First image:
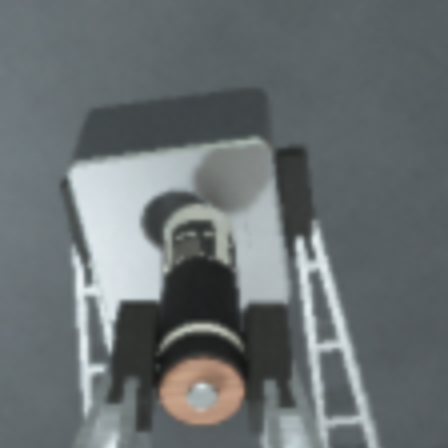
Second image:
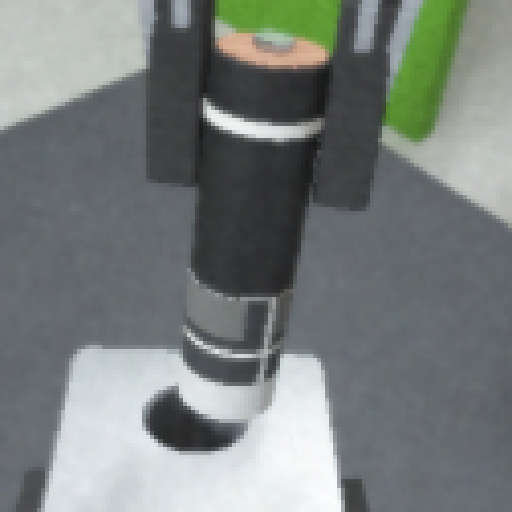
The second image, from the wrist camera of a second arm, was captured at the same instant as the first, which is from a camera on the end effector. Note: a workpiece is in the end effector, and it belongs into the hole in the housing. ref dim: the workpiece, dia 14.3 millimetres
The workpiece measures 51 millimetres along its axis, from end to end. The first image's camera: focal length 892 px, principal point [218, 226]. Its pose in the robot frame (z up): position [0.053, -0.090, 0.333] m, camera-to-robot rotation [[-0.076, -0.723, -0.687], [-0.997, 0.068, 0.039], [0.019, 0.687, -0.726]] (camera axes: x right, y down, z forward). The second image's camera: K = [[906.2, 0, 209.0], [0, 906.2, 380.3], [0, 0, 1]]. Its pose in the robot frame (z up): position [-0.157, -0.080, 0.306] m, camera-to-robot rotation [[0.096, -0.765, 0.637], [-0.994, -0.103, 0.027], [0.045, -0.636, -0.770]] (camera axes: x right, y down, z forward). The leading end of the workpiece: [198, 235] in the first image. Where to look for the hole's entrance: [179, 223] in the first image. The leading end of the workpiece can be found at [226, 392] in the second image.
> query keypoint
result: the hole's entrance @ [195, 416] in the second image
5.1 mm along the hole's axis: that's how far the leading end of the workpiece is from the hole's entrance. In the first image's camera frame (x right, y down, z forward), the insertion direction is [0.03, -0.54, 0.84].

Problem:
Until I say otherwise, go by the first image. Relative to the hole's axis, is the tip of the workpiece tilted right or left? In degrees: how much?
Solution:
2.8 degrees left
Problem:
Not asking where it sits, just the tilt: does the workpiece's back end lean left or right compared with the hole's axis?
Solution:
right
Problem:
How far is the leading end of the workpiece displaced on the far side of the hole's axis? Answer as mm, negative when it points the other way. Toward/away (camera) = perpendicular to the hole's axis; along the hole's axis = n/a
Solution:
-1.0
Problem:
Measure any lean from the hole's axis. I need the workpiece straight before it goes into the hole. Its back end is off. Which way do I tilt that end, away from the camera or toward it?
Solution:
Away from the camera.
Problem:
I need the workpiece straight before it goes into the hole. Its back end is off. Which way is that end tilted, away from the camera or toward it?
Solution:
Toward the camera.
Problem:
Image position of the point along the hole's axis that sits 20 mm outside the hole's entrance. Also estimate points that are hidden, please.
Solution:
[172, 279]
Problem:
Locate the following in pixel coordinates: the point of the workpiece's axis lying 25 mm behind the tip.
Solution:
[200, 302]
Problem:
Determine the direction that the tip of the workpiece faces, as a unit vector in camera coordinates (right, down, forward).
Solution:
[-0.03, -0.48, 0.88]
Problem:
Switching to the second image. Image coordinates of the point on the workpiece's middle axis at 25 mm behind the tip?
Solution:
[246, 241]
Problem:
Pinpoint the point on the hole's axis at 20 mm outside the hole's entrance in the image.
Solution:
[199, 307]
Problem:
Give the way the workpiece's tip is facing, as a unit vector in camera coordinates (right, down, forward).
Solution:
[-0.10, 0.81, 0.58]
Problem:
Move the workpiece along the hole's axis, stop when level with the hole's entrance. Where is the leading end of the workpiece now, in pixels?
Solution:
[224, 418]
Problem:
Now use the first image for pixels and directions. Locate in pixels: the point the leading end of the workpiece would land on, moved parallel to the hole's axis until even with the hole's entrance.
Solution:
[199, 221]
